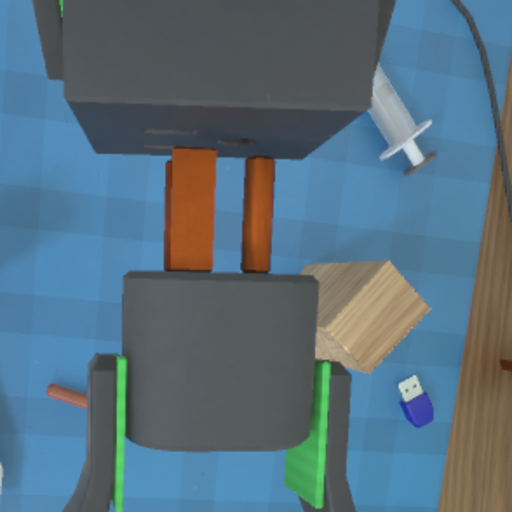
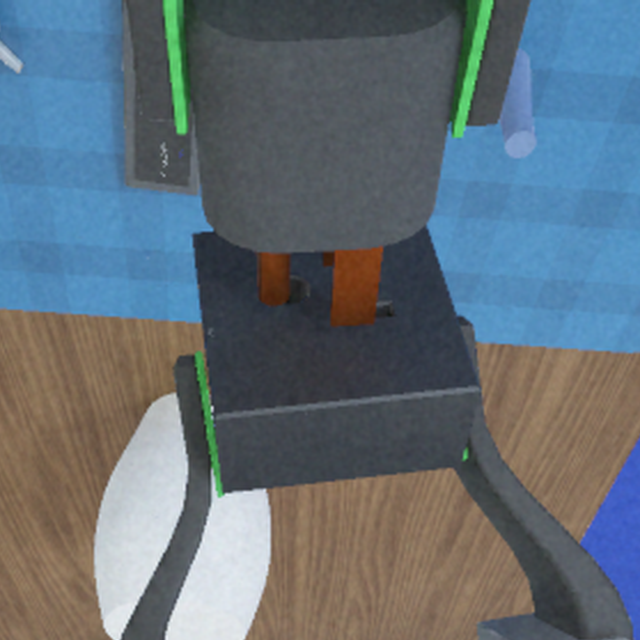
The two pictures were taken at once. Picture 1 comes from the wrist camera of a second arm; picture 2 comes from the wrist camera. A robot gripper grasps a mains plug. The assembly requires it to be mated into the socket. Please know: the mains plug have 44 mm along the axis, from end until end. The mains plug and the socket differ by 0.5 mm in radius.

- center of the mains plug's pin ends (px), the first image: [222, 156]
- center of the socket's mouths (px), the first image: [201, 141]
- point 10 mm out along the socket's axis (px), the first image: [199, 205]
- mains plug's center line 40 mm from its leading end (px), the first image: [213, 409]
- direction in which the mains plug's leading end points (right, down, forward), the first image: [0.02, -0.98, -0.18]
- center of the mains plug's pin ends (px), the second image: [313, 295]
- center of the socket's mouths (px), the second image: [327, 285]
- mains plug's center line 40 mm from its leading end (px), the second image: [322, 19]
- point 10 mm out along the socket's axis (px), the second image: [330, 232]
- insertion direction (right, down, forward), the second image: [0.01, 0.52, 0.85]
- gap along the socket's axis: 3 mm
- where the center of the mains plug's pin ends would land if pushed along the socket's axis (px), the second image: [312, 310]
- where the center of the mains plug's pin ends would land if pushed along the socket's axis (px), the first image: [223, 135]
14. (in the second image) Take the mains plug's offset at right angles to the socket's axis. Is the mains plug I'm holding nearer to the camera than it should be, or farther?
It's nearer than it should be.
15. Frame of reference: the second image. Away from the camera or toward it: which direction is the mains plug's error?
Toward the camera.
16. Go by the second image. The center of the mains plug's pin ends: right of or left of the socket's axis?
left
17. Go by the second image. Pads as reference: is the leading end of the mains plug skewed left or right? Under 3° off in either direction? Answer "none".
none
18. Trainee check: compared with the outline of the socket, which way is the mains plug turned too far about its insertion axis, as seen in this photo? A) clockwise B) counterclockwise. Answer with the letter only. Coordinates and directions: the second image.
A
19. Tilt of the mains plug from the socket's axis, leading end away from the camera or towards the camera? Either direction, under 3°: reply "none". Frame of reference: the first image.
none
